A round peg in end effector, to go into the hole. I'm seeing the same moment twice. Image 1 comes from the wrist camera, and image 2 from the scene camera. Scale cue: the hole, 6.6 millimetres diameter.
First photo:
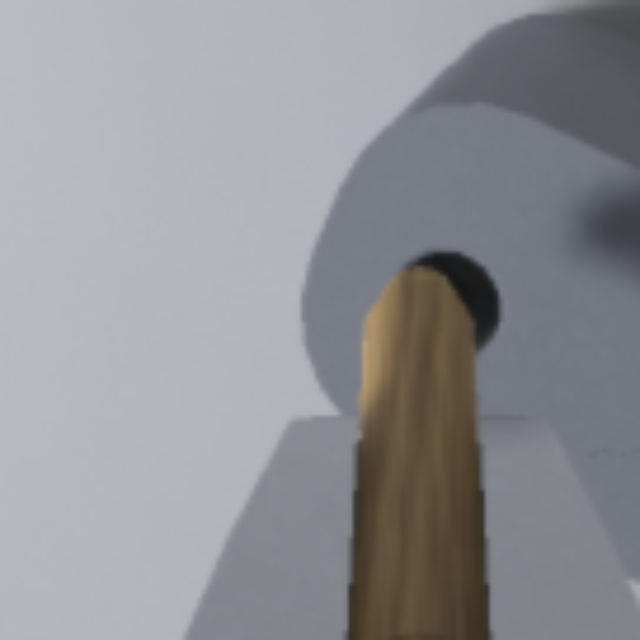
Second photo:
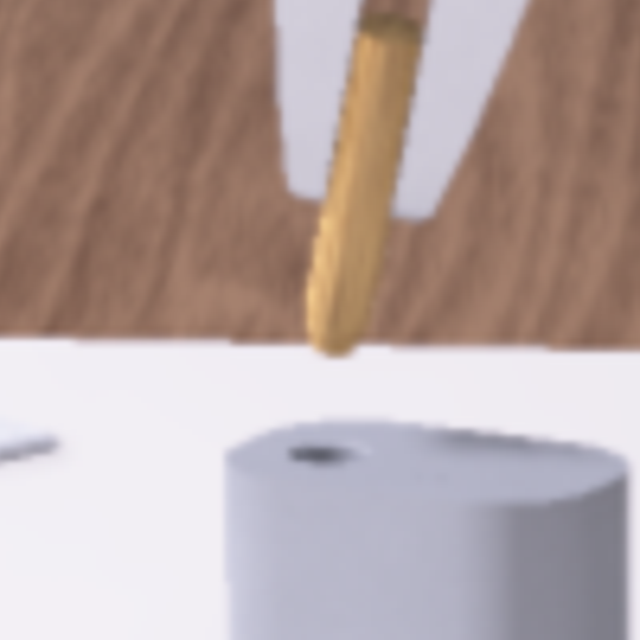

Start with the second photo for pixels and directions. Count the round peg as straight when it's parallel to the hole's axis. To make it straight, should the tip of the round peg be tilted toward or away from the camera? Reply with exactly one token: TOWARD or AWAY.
TOWARD
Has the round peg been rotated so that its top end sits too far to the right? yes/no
yes
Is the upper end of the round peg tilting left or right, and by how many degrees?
Right, 10 degrees
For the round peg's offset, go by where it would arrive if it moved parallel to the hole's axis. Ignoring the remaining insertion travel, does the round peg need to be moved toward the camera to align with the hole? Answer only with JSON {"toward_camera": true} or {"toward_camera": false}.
{"toward_camera": true}
